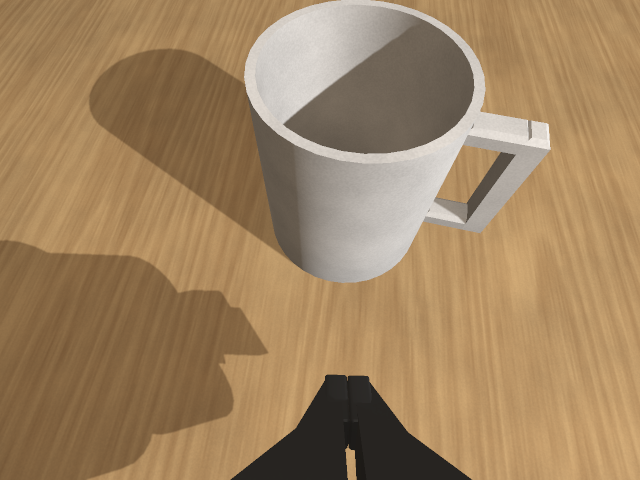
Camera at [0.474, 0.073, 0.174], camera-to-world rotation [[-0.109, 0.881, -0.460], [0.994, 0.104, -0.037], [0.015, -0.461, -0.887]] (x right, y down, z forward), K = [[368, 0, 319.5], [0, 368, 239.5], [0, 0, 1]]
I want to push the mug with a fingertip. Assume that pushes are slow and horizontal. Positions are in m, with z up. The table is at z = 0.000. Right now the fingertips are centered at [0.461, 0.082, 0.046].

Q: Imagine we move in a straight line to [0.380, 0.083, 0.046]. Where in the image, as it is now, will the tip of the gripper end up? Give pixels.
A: [364, 187]

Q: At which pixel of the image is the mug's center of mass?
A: [363, 173]

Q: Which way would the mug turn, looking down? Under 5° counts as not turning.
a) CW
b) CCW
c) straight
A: c

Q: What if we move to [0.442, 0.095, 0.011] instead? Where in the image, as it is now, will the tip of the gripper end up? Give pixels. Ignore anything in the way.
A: [372, 352]

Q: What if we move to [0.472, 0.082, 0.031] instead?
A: [340, 426]

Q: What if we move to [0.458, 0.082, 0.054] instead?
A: [348, 377]

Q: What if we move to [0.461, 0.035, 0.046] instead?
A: [205, 371]

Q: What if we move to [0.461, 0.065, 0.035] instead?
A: [295, 385]

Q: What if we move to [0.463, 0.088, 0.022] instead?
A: [355, 401]
